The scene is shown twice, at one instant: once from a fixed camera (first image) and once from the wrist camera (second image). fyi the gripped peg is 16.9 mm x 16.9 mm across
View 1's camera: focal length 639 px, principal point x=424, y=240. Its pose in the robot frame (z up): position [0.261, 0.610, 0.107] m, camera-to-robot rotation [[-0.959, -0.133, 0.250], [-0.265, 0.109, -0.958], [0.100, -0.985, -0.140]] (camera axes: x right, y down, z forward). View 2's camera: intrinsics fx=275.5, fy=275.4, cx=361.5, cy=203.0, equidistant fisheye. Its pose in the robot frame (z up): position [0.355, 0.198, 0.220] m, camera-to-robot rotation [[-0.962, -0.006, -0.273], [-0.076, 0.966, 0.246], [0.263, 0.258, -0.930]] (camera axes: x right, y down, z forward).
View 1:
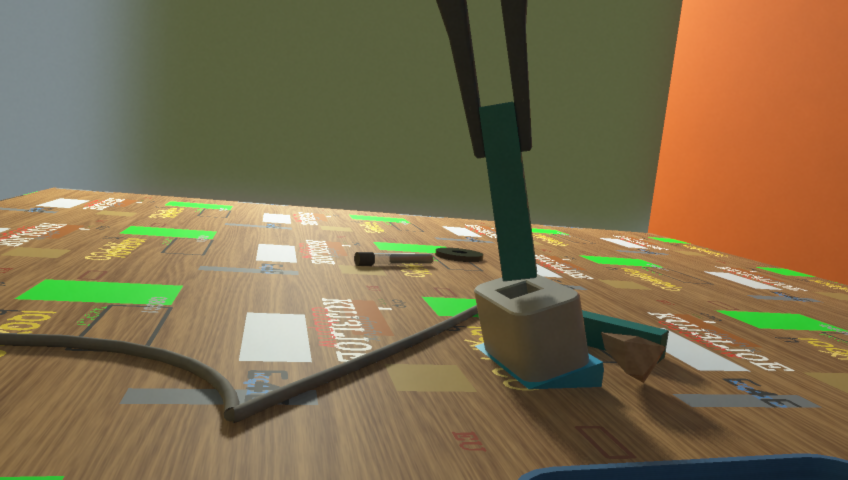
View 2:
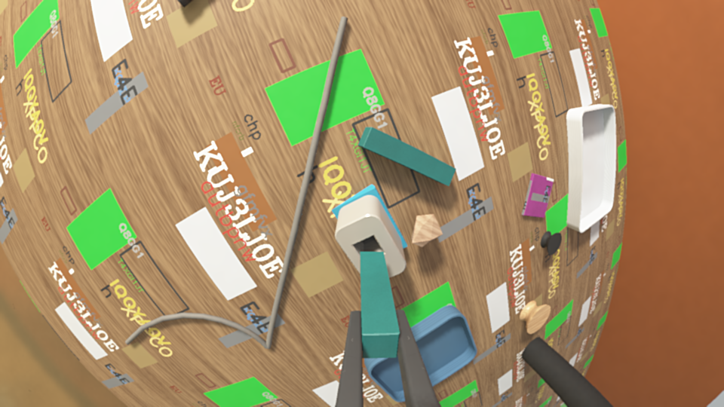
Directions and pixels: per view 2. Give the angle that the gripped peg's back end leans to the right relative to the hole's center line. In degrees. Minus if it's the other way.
2

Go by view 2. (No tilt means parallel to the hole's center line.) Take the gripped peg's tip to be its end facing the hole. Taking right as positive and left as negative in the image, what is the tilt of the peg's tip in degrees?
-2°

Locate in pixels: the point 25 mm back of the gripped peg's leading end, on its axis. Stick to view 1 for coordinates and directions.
x=513, y=228

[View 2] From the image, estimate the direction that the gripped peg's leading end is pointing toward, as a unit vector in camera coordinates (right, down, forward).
[-0.02, -0.27, 0.96]

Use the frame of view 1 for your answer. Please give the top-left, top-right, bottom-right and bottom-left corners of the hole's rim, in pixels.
x=496, y=290, x=525, y=280, x=541, y=288, x=511, y=298

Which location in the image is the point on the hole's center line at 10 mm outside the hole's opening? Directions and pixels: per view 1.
x=515, y=271

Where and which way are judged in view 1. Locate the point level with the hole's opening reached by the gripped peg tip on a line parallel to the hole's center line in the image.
x=523, y=292

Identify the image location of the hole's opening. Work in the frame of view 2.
x=368, y=249

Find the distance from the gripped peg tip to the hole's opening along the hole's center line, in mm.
8.4

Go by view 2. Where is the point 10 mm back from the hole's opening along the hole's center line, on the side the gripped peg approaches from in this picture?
x=368, y=257

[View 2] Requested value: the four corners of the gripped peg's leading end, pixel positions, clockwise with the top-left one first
x=360, y=252, x=382, y=251, x=382, y=270, x=360, y=271

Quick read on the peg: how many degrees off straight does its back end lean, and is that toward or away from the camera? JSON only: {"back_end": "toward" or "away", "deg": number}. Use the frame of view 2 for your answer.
{"back_end": "toward", "deg": 8}

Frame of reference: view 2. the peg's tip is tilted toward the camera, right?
no

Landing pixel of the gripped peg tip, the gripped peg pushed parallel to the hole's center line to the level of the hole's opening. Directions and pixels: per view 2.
x=371, y=255

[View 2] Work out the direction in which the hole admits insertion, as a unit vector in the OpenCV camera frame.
[0.01, -0.41, 0.91]

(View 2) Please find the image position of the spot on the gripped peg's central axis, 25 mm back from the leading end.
x=373, y=279

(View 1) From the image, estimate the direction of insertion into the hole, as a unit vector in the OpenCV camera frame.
[0.20, 0.95, 0.24]

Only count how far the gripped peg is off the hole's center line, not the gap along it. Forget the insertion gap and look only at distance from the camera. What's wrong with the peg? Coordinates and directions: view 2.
Too far from the camera.

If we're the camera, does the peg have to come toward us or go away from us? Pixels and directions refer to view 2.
toward us

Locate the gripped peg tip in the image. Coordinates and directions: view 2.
x=371, y=261

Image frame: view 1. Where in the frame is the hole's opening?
x=518, y=289

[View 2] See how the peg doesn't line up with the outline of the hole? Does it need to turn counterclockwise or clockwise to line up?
counterclockwise

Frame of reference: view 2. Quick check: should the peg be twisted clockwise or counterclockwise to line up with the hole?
counterclockwise

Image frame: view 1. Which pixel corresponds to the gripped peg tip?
x=520, y=276
